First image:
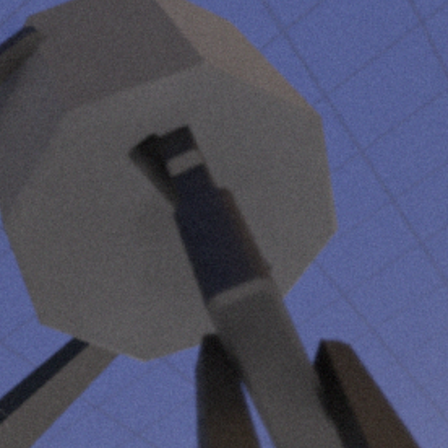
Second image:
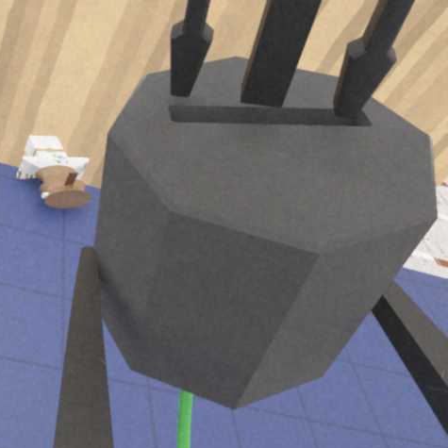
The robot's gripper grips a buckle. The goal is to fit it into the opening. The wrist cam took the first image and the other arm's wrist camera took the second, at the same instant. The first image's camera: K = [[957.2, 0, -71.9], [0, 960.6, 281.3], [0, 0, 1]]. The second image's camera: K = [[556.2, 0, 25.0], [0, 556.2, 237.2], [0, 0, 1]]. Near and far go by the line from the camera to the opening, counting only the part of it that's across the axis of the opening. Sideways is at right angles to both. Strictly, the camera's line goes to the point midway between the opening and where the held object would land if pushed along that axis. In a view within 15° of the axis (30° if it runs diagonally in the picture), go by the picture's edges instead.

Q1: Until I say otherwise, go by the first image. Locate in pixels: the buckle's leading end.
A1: (208, 210)

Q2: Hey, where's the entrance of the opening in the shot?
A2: (202, 214)

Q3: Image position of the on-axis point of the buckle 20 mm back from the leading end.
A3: (236, 276)

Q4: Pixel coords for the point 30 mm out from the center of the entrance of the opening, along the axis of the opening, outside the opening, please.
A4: (261, 314)

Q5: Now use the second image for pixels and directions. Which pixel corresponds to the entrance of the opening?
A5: (268, 115)

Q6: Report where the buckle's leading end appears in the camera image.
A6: (260, 98)

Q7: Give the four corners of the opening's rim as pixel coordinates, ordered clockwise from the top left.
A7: (167, 105), (362, 109), (373, 126), (171, 122)

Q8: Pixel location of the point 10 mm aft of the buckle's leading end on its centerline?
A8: (276, 50)

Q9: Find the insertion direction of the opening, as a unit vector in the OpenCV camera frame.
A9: [0.01, 0.70, 0.72]

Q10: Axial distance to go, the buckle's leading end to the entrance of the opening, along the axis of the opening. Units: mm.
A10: 3 mm

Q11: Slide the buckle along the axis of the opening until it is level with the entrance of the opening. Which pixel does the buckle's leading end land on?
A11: (255, 111)

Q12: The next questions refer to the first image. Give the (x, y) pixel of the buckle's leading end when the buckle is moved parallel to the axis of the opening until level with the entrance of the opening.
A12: (203, 202)

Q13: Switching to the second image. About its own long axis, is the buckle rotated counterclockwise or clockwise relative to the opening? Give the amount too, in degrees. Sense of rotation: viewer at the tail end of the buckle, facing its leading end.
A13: 13.0° clockwise

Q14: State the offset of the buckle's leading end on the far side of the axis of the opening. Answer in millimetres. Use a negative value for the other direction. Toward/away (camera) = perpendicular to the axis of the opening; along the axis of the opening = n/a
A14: +1

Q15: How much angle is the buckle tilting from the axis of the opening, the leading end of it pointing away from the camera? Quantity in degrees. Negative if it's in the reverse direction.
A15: +4.2

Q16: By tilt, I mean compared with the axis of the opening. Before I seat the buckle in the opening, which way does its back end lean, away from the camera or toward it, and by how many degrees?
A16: Toward the camera, by 4.2 degrees.

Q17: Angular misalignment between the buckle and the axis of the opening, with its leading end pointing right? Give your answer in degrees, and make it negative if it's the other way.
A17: +0.1

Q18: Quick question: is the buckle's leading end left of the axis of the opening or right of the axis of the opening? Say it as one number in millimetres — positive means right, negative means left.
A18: -2

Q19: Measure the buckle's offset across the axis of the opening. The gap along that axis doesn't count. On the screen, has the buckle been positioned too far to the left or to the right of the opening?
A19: It has been positioned too far to the left.

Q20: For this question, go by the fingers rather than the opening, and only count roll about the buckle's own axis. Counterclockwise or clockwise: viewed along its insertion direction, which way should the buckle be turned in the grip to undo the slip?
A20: It should be turned clockwise in the grip.

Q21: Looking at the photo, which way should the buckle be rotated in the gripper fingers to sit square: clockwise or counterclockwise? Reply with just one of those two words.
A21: clockwise
